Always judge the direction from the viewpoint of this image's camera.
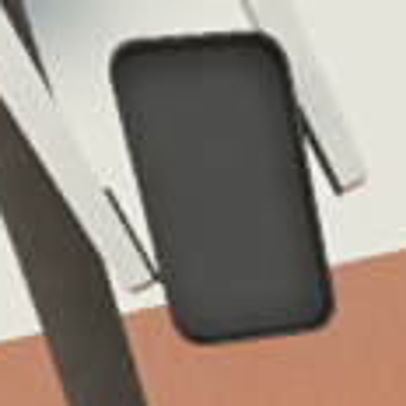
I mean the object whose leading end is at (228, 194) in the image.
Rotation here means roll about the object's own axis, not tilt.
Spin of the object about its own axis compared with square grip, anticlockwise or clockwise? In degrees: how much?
Clockwise, 17°

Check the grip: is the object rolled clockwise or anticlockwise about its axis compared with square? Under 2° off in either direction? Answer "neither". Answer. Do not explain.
Clockwise
